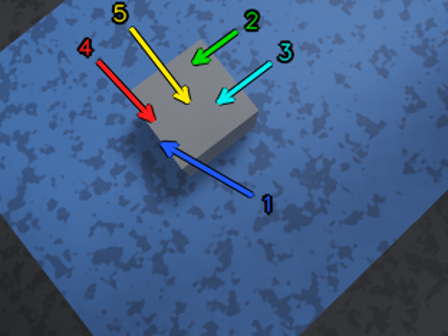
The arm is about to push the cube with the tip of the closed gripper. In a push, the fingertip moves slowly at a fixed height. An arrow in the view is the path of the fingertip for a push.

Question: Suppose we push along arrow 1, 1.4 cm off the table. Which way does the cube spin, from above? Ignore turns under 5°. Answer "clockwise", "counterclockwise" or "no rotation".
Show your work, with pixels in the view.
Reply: The push goes from (251, 195) to (163, 144).
In the view, it goes mostly left.
The center of mass is at (195, 111). Projected to the push's height, it's at (197, 115).
The push's line passes below the center of mass.
Pushing left, below the center of mass, turns it clockwise.
Answer: clockwise
